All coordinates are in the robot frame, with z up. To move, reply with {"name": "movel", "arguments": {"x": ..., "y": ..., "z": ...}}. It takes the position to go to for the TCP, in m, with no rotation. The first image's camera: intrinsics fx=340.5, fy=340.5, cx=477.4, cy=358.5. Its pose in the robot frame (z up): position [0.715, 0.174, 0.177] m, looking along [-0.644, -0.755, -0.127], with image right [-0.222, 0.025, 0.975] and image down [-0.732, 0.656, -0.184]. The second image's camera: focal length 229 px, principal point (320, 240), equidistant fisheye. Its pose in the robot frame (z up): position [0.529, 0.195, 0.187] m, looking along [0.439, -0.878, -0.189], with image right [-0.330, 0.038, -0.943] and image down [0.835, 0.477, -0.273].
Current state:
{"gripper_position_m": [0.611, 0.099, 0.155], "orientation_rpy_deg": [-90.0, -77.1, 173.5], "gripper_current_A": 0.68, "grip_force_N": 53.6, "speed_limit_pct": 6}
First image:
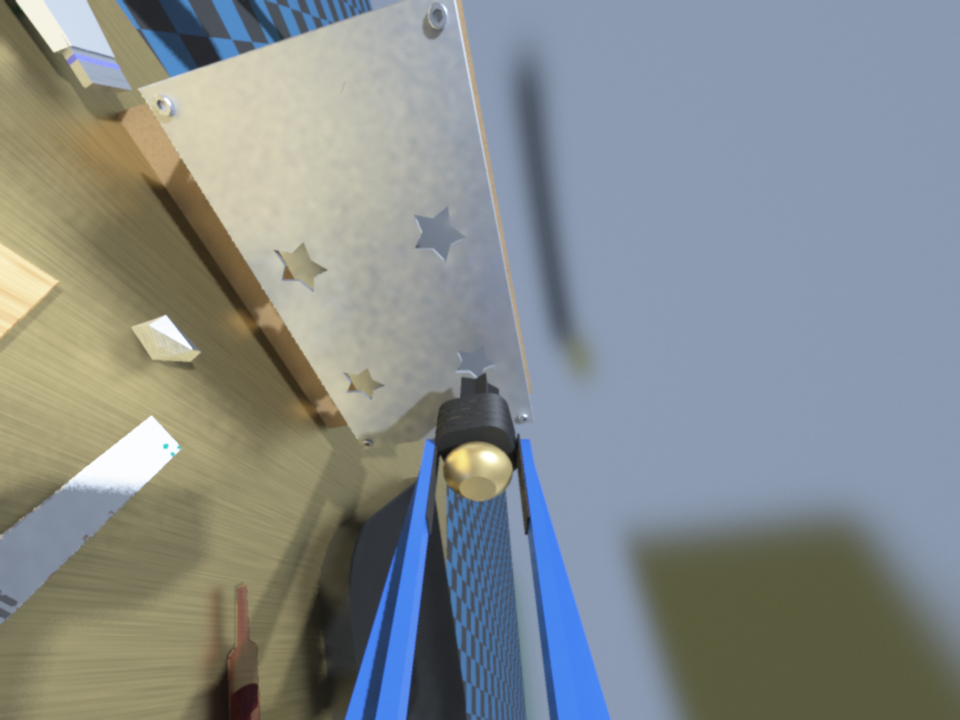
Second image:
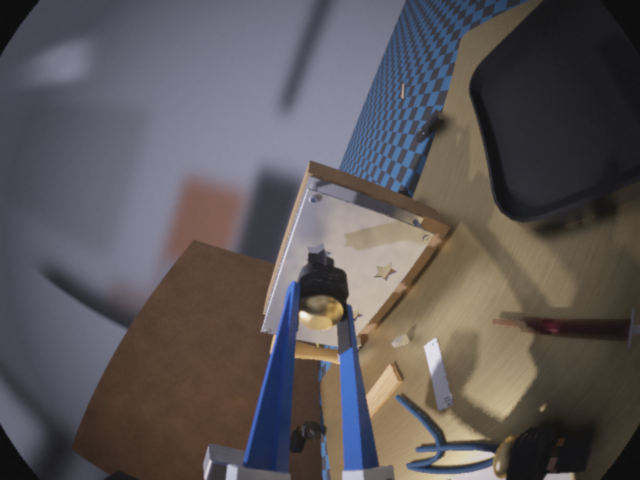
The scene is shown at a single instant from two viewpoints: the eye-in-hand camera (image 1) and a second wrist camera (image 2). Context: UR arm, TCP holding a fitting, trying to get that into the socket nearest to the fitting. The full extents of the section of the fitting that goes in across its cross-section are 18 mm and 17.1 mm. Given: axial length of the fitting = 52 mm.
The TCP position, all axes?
[0.611, 0.099, 0.155]
